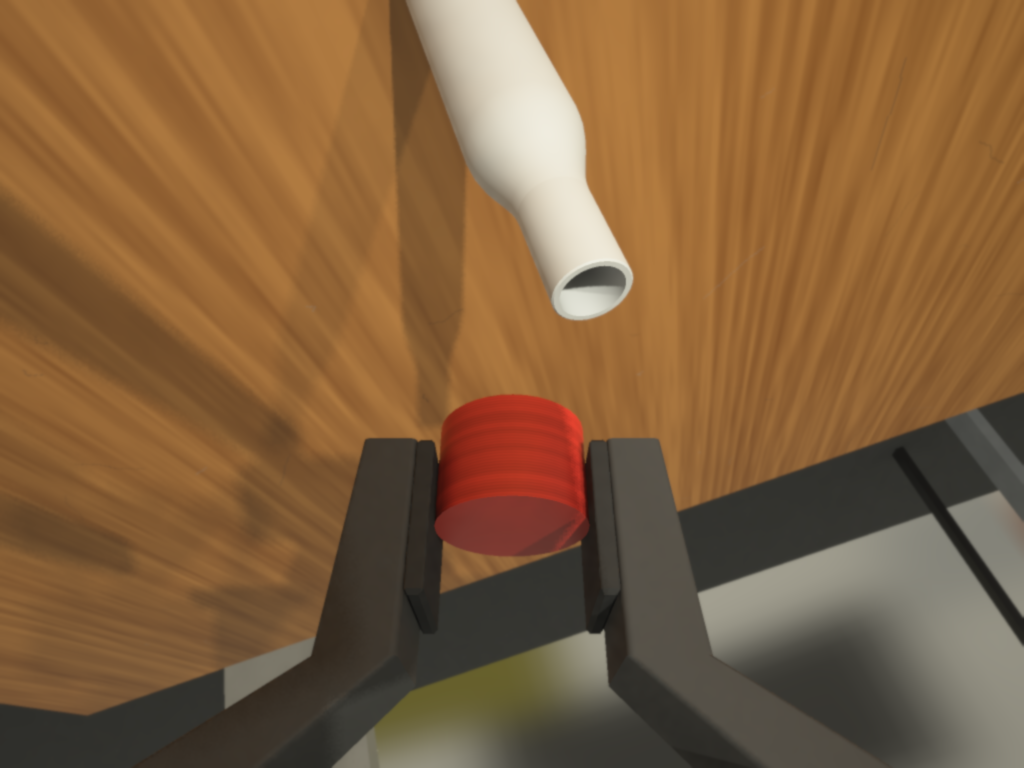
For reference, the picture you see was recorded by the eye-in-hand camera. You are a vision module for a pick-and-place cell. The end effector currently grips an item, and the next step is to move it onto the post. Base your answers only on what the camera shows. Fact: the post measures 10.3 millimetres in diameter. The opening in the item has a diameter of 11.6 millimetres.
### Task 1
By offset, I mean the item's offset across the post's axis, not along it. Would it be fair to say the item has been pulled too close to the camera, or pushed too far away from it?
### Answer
pushed
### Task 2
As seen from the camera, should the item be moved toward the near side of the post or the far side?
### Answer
near
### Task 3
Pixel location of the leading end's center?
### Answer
(511, 432)
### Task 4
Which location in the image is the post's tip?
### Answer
(592, 291)
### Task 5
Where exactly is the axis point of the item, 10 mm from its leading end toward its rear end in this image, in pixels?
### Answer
(511, 513)
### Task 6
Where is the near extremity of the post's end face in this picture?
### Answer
(585, 264)
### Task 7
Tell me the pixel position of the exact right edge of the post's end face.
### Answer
(633, 276)
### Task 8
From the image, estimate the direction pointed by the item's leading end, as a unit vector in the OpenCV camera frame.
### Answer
[0.00, -0.82, 0.57]
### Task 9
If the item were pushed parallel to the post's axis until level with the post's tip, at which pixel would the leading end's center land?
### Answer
(486, 350)
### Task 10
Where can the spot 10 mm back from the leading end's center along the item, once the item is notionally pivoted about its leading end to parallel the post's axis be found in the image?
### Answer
(536, 509)
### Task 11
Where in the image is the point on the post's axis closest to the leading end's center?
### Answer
(630, 372)
